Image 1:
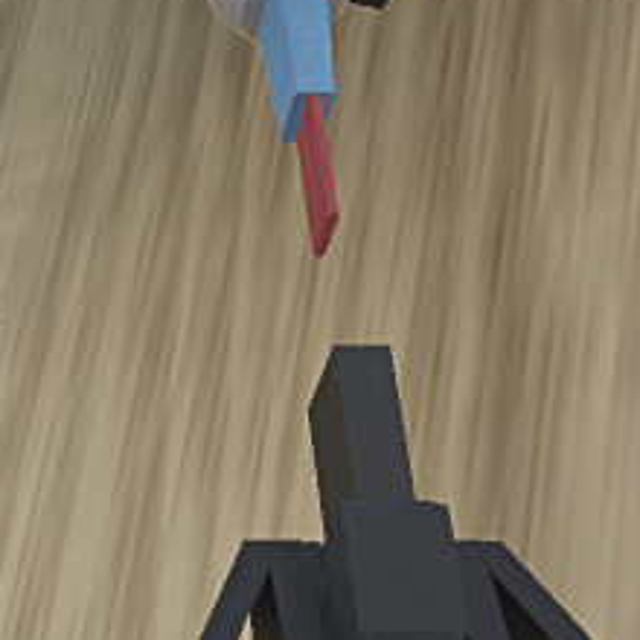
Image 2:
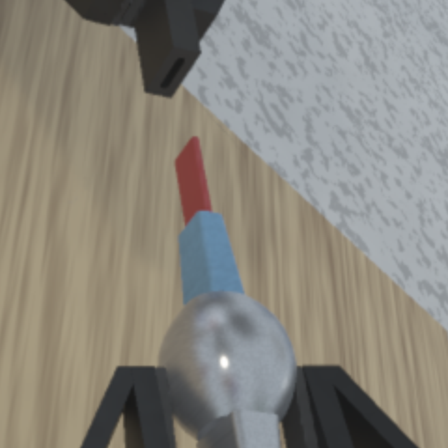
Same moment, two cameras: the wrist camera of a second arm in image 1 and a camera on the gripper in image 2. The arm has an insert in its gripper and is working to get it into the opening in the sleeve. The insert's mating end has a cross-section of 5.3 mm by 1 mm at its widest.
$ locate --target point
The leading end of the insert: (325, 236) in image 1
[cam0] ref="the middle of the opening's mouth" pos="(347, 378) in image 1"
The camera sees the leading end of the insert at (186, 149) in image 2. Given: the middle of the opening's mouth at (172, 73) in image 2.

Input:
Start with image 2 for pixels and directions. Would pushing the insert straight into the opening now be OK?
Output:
Yes. It's lined up and straight, so guide it straight in.

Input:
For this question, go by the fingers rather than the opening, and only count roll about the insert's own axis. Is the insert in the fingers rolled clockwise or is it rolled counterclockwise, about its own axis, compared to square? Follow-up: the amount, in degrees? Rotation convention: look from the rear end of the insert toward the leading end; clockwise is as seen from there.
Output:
Clockwise, 16 degrees
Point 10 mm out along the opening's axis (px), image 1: (330, 267)
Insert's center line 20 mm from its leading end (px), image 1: (296, 41)
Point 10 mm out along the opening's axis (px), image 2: (182, 131)
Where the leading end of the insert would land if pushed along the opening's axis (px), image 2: (172, 73)
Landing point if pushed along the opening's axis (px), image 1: (347, 378)
